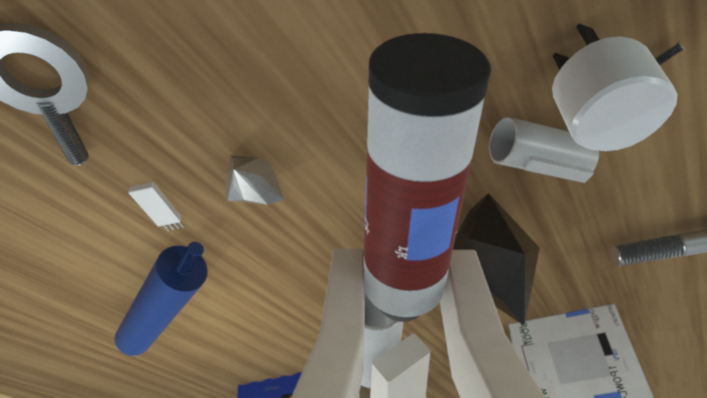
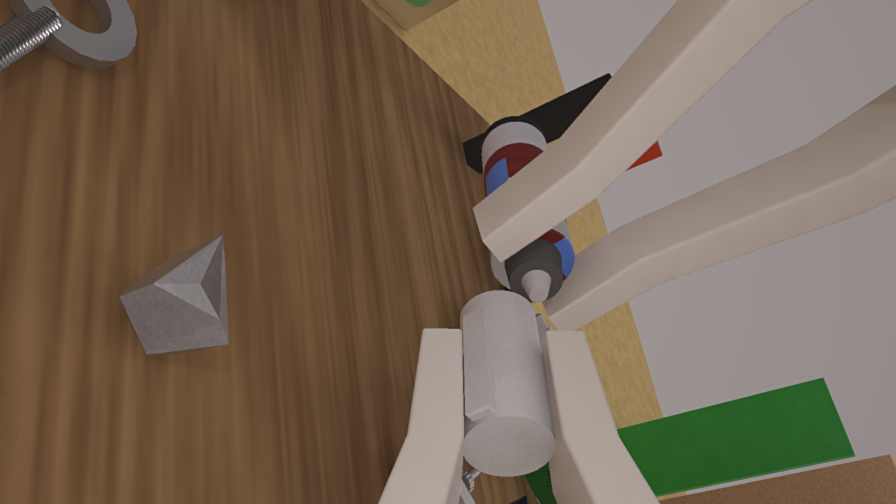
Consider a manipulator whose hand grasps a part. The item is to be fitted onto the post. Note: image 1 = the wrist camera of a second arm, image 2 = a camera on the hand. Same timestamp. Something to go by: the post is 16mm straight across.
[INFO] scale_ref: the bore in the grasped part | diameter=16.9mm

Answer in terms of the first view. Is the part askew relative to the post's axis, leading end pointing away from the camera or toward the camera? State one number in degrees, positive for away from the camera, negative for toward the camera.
0

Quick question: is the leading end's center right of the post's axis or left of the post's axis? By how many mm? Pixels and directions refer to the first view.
Left, 8 mm

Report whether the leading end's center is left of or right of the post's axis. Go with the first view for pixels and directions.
Left

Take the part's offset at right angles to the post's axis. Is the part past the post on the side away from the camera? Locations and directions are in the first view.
Yes

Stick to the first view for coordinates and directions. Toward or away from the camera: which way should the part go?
Toward the camera

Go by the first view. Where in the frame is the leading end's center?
(376, 305)

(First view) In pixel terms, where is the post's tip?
(400, 312)

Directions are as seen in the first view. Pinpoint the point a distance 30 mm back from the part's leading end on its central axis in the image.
(373, 352)

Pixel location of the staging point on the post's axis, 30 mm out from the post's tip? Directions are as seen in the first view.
(394, 361)

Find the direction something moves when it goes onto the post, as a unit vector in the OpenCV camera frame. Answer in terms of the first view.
[0.00, -0.72, -0.70]

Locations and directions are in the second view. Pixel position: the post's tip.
(538, 295)

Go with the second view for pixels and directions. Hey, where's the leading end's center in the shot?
(497, 319)

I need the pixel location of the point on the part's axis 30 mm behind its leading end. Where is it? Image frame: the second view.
(505, 411)

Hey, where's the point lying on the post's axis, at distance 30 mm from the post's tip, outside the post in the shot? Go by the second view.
(552, 379)

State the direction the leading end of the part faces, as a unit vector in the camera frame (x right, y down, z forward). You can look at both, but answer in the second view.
[0.01, -0.58, 0.81]

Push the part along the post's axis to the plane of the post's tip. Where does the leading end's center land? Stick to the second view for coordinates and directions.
(495, 295)

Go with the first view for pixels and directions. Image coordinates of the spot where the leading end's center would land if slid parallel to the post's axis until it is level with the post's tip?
(377, 288)

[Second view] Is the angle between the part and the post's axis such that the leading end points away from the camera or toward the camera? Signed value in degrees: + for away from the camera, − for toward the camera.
0
